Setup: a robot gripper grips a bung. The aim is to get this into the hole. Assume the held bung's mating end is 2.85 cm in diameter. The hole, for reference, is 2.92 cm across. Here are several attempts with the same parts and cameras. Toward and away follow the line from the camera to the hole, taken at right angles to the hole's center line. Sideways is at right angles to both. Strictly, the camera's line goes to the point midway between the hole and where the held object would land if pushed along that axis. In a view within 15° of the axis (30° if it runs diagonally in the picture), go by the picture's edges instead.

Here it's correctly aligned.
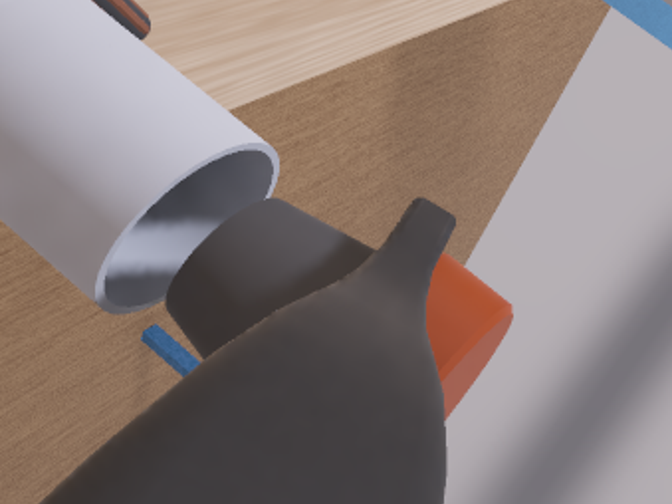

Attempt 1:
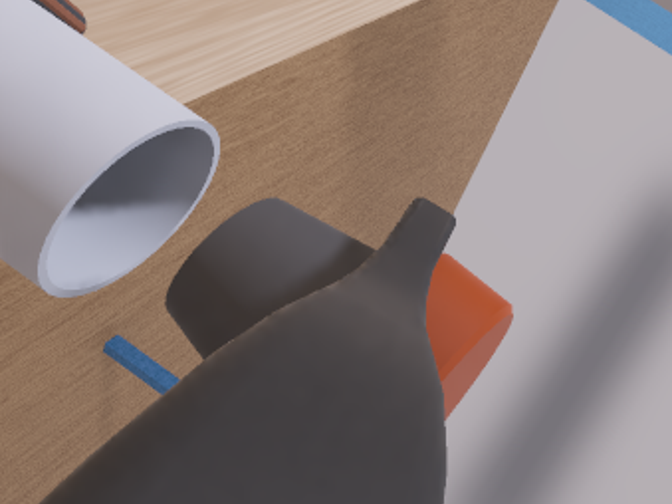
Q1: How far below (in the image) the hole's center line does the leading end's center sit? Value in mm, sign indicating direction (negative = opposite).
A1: -1.9
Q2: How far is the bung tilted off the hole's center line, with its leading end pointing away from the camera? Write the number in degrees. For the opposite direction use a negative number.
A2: 1
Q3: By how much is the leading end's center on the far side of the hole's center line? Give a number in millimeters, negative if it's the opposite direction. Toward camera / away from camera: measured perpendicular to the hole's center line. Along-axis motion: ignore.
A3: -1.0
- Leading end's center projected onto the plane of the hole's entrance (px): (144, 195)

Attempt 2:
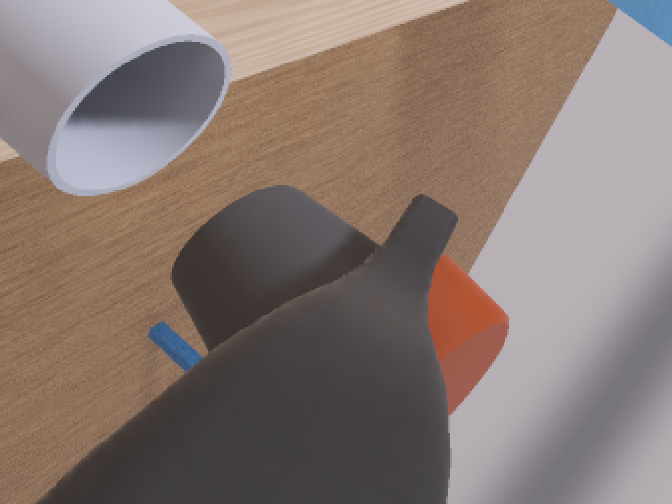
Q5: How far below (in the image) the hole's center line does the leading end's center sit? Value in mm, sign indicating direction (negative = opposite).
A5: 4.8
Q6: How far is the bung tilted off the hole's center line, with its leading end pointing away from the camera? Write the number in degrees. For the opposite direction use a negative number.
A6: 4
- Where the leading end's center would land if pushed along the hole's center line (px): (123, 138)

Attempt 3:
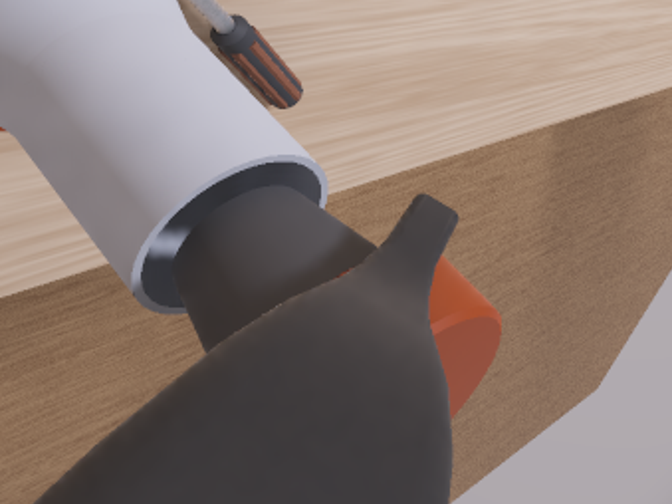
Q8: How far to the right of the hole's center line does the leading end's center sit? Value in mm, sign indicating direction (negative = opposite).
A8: 0.0
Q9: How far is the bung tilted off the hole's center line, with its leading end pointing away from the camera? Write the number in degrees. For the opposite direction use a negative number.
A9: 0
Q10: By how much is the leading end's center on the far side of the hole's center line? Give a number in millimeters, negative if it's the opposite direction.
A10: -0.1
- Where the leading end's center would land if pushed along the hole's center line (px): (237, 235)

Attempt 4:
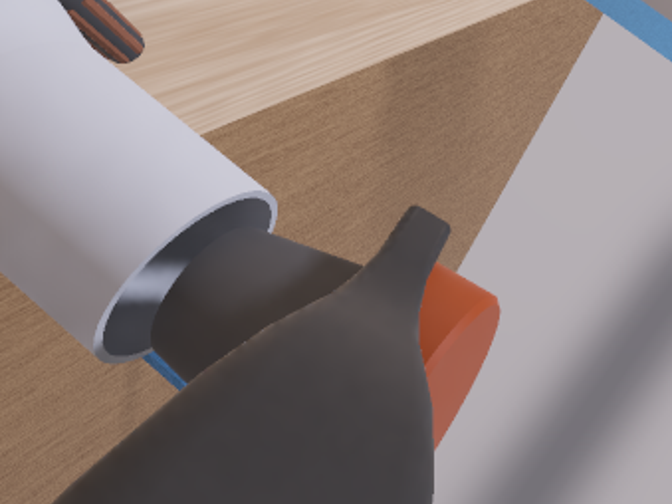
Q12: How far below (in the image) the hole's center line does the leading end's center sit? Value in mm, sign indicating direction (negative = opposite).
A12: 0.0
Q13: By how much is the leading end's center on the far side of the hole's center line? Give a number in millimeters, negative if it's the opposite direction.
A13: 0.0
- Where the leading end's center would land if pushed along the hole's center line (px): (193, 275)

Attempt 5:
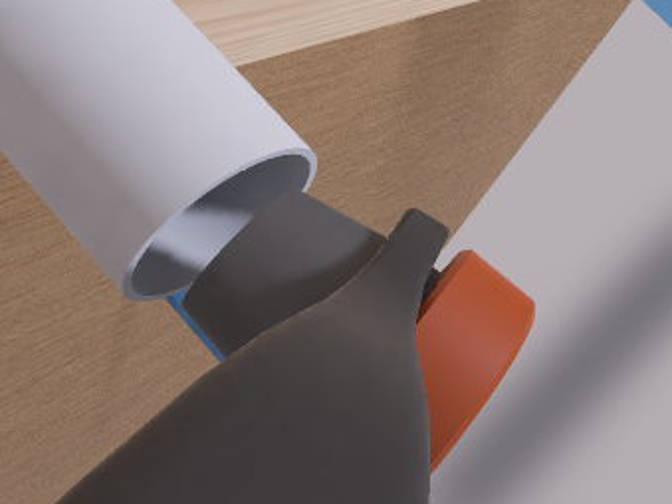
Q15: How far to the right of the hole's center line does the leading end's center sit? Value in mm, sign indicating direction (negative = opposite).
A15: -0.5
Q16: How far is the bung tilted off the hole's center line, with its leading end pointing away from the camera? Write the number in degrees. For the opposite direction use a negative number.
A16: -10
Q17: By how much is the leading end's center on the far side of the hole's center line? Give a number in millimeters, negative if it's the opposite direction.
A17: -4.1
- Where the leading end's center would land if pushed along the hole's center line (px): (217, 219)

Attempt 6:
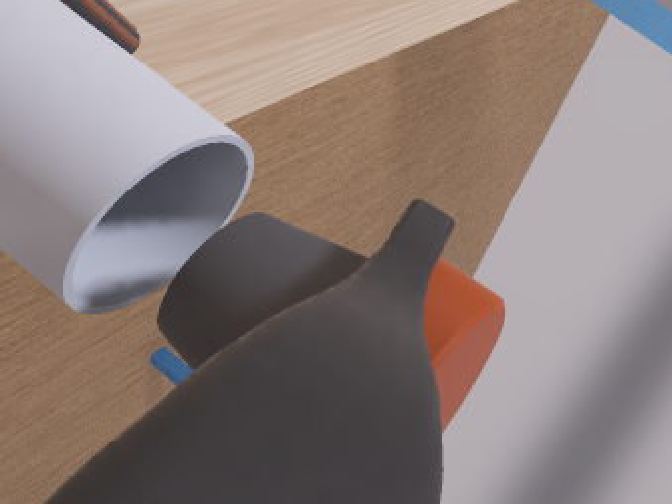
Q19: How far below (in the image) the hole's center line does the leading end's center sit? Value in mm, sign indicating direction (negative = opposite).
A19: 1.1
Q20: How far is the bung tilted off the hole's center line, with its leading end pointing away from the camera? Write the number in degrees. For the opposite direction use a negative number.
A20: 2
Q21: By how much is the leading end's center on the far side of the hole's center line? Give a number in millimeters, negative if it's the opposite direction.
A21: 4.3
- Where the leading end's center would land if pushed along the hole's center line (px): (172, 237)

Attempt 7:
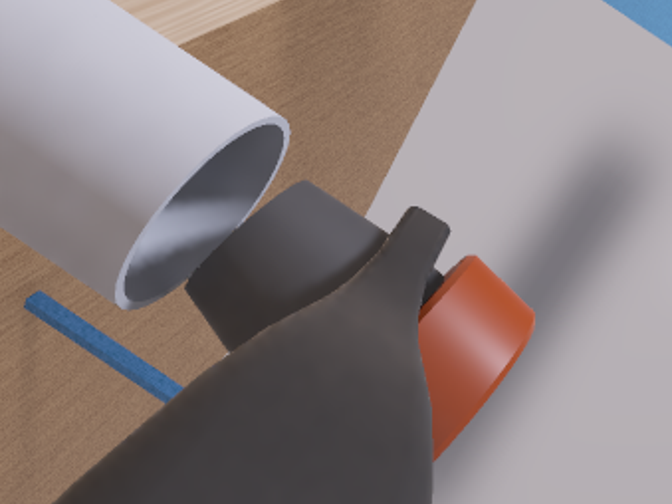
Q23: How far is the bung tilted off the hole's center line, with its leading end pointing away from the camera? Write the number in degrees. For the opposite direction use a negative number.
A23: -6
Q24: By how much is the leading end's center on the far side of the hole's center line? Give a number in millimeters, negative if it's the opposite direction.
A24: 4.8
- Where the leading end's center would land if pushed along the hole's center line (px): (221, 214)
